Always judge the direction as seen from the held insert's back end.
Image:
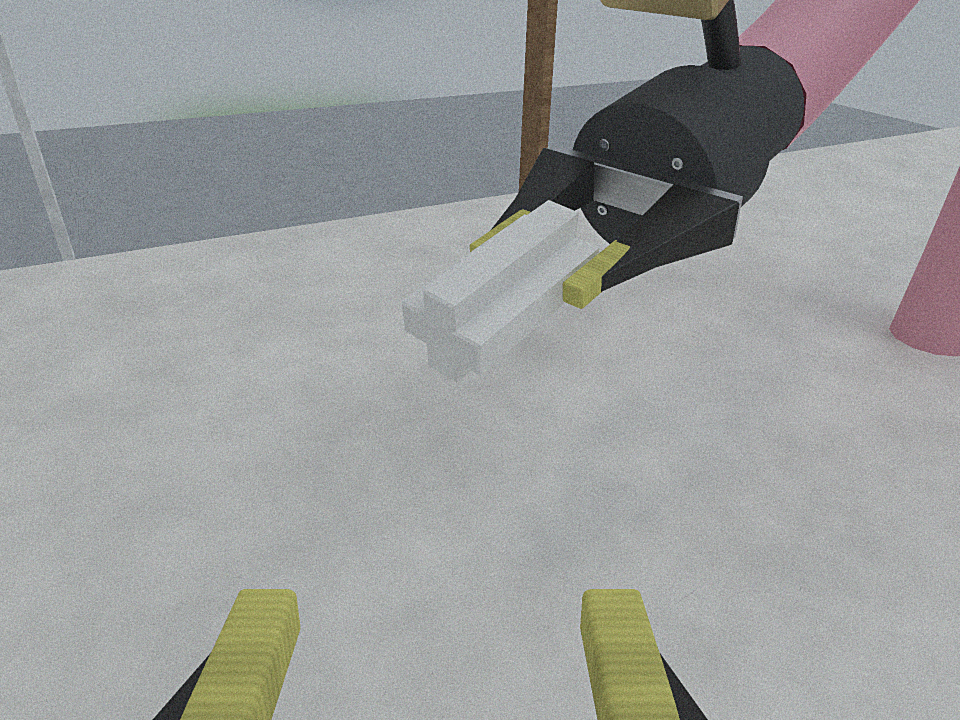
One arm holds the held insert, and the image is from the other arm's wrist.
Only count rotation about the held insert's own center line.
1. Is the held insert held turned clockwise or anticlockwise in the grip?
anticlockwise
